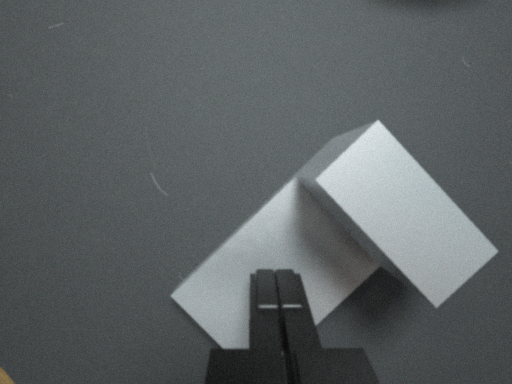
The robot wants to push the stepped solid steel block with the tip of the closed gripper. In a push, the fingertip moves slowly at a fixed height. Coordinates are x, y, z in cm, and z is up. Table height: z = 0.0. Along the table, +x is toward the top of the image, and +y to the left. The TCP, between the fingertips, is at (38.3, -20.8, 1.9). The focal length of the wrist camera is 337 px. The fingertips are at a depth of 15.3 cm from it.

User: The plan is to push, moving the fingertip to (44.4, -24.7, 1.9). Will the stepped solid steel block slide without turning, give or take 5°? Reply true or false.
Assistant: false
